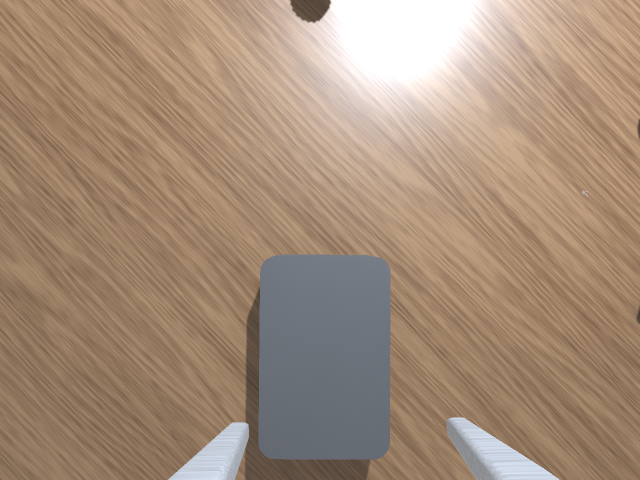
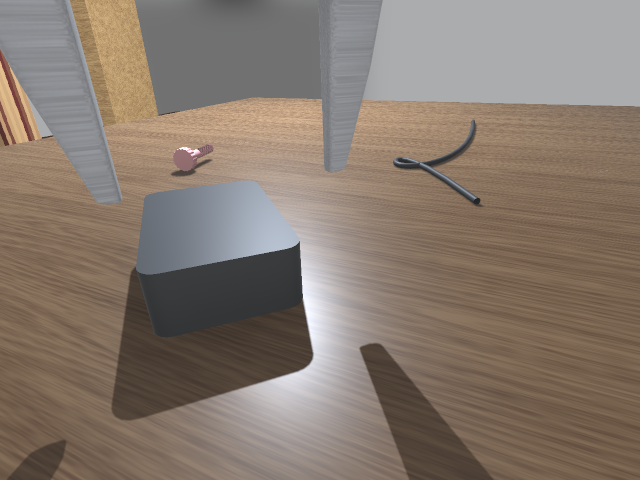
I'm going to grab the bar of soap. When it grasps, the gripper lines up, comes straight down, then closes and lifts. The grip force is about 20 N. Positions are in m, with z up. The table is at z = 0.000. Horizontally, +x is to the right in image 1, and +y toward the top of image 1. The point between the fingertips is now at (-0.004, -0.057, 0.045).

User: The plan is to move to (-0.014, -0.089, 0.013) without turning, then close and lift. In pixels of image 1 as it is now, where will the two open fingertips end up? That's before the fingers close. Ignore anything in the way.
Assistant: (240, 467) and (403, 463)

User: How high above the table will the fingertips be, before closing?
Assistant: 0.013 m

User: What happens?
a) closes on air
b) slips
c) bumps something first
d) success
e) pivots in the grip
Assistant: a

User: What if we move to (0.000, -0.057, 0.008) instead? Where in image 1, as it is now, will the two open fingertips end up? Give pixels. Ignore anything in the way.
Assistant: (272, 393) and (430, 390)

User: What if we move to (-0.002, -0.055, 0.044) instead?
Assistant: (255, 423) and (452, 419)

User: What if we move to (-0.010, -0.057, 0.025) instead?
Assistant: (243, 408) and (417, 404)

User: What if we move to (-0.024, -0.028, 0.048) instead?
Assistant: (194, 355) and (396, 351)
